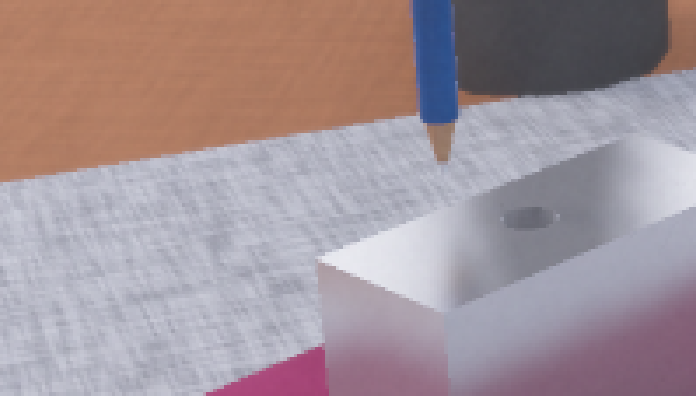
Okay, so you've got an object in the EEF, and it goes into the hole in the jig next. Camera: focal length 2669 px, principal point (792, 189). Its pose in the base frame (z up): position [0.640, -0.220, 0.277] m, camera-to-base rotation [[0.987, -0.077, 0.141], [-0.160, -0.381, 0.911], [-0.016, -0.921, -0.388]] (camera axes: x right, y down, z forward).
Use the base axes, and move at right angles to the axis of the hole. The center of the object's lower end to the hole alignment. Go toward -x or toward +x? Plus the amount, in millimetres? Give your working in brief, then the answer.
Move to the right ≈ 16.1 mm, along [1.00, -0.03, 0.00]
Move away from the viewer ≈ -8.7 mm, along [0.03, 1.00, 0.00]
x: 16.1 × 1.0 + -8.7 × 0.03 = 15.8 mm
So: +x, 15.8 mm
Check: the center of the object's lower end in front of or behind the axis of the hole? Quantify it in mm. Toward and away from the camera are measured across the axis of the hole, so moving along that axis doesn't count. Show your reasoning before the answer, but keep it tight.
Leading end at (443, 176), hole at (529, 218)
Gap along the axis ≈ 6.5 mm
Pushed straight in, it lands at (446, 206)
Its miss has a component of 17.3 px away from the viewer
Scale that way ≈ 2.0 px/mm
Offset = 17.3 / 2.0 = 8.6 mm
So: behind, 8.6 mm
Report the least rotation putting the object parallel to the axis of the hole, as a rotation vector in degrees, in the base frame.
[0, 0, 0]
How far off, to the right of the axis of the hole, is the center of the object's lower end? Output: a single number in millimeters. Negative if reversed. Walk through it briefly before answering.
Leading end at (443, 176), hole at (529, 218)
Gap along the axis ≈ 6.5 mm
Pushed straight in, it lands at (446, 206)
Its miss has a component of 82.4 px to the left
Scale that way ≈ 5.12 px/mm
Offset = 82.4 / 5.12 = 16.1 mm
So: -16.1
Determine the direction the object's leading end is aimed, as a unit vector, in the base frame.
[0.00, 0.00, -1.00]
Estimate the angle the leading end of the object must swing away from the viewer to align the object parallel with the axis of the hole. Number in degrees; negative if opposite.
0
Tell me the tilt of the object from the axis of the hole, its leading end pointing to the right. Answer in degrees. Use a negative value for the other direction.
0
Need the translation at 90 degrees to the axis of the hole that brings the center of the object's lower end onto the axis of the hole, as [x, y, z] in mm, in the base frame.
[15.8, -9.2, 0.0]
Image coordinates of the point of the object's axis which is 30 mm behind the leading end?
(433, 31)
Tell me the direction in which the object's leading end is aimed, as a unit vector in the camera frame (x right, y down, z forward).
[0.02, 0.92, 0.39]
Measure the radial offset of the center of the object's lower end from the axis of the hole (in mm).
18.3 mm
